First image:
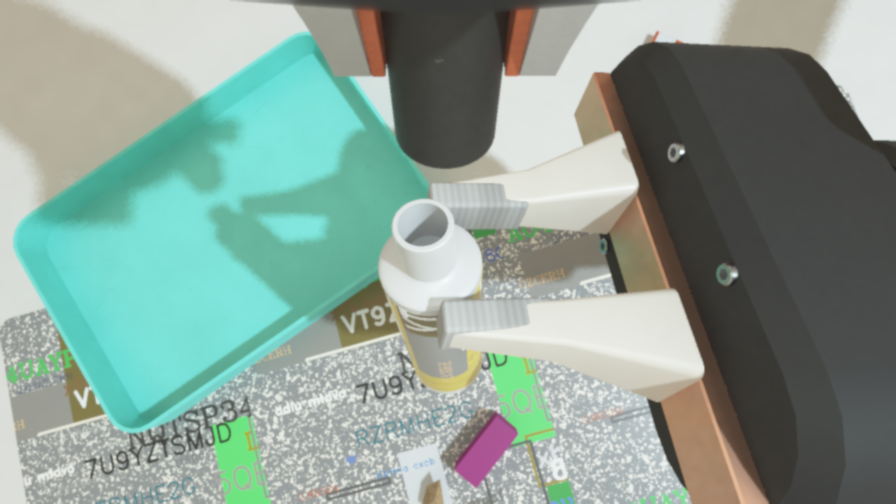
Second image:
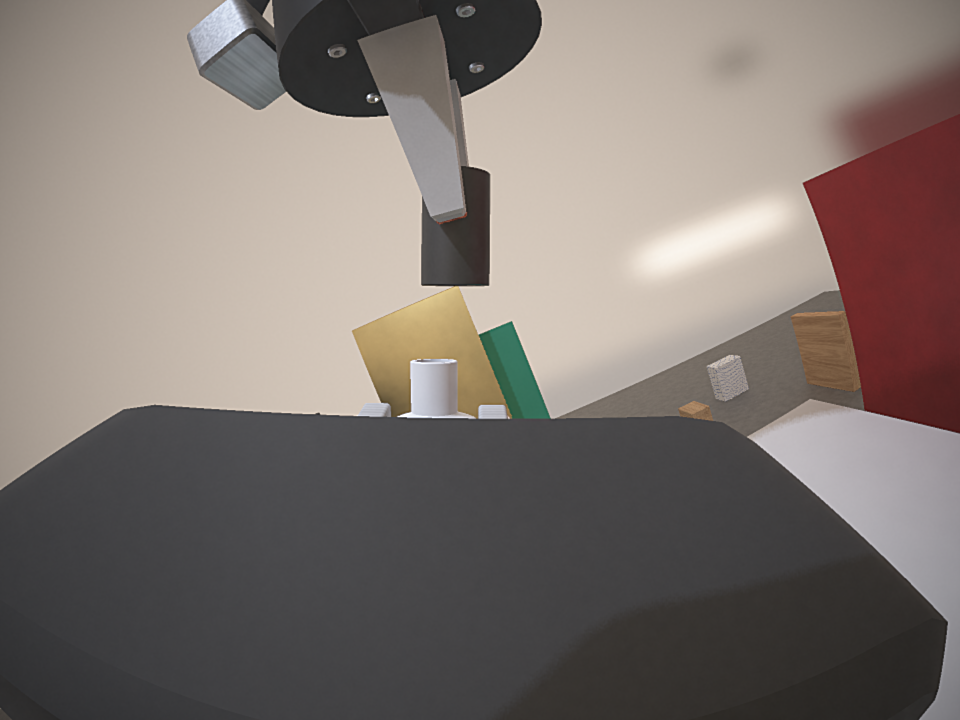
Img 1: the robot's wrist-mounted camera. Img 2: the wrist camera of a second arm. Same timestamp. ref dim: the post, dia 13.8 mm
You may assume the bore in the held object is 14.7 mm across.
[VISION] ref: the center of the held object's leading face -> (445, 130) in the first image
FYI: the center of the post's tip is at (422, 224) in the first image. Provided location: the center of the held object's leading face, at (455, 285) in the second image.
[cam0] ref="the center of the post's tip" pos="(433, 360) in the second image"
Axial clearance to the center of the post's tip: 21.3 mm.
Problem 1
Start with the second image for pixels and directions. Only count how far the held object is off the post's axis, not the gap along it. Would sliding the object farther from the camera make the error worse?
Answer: No
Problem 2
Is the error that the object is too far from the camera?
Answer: No
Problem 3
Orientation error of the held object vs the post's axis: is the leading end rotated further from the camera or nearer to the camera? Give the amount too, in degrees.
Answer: Further, 4 degrees
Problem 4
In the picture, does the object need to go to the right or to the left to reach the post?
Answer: It needs to go to the left.
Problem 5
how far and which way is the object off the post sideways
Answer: 6 mm right
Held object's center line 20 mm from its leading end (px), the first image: (445, 40)
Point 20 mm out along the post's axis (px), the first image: (411, 166)
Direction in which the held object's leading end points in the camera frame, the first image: [0.01, 0.50, 0.87]
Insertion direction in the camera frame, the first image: [0.07, 0.48, 0.87]
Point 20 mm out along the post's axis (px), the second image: (433, 292)
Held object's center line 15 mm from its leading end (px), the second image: (455, 231)
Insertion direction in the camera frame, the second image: [0.00, 1.00, 0.09]
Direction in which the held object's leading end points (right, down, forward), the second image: [-0.01, 0.99, 0.15]
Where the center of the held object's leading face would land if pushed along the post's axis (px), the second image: (455, 363)
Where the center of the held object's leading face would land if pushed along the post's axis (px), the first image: (451, 196)
